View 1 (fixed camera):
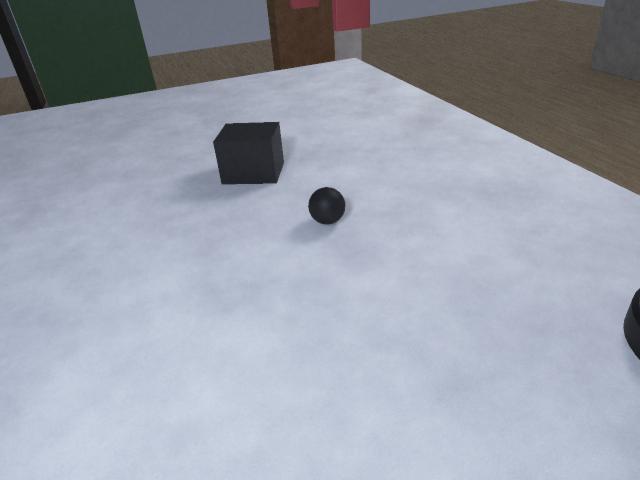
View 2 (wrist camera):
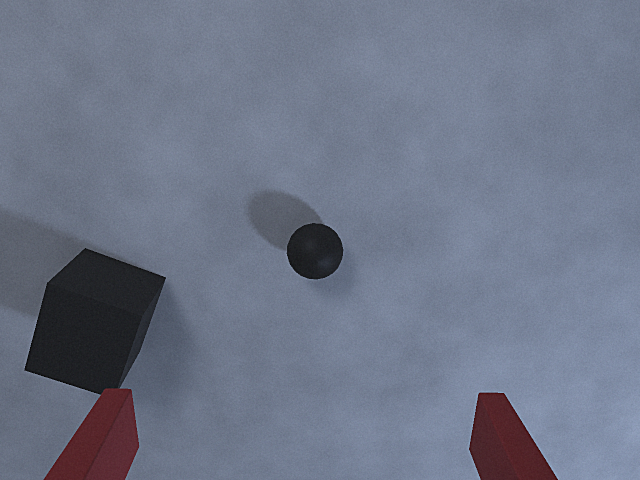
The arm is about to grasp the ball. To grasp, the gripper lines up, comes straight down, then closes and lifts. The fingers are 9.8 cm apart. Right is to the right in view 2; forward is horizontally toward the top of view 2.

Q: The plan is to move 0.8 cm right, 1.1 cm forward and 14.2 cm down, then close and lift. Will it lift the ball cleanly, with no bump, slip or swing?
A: No

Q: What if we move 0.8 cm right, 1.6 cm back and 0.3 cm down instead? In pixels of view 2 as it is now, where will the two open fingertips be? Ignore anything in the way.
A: [170, 454] and [489, 457]

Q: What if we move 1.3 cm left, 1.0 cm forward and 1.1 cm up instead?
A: [65, 420] and [441, 424]

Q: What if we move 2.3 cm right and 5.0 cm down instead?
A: [238, 327] and [494, 330]

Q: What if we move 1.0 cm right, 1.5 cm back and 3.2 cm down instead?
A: [198, 389] and [469, 392]

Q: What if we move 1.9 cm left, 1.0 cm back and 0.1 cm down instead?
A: [77, 443] and [405, 446]

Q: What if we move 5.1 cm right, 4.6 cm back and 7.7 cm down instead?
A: [313, 381] and [522, 383]
